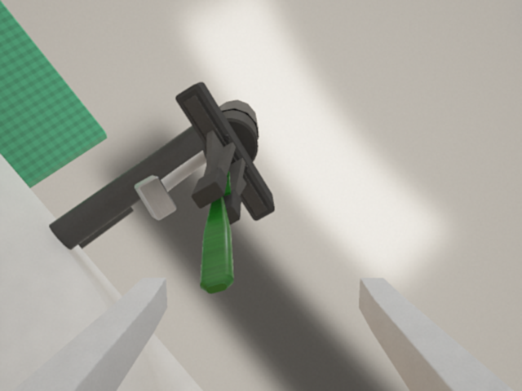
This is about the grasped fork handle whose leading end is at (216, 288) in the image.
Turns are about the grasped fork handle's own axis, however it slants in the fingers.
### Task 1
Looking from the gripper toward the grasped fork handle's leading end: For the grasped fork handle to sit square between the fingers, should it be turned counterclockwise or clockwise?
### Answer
clockwise
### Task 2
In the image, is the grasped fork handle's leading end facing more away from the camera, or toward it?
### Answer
toward
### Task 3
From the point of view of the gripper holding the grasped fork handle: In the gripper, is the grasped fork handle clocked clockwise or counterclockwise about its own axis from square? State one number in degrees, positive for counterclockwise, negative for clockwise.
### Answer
+15
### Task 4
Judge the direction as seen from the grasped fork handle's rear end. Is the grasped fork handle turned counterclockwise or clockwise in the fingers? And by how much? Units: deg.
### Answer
counterclockwise, 15°
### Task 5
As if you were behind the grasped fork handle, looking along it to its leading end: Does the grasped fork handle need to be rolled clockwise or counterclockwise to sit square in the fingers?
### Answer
clockwise
